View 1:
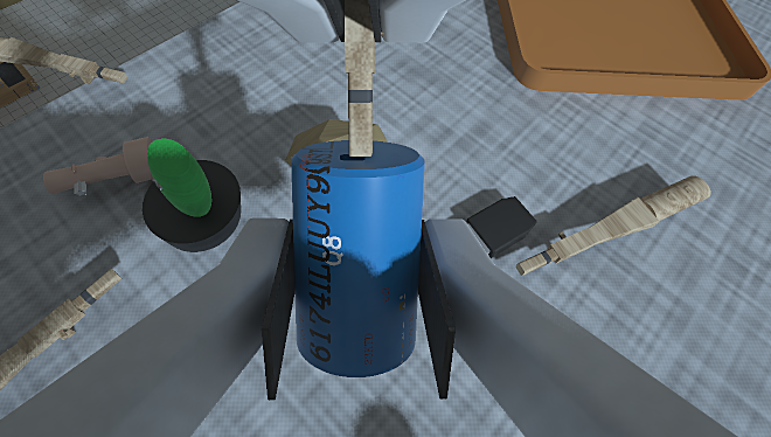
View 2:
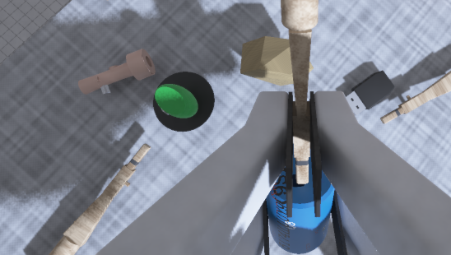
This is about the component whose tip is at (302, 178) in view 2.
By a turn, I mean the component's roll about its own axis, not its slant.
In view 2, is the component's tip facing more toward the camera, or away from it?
Away
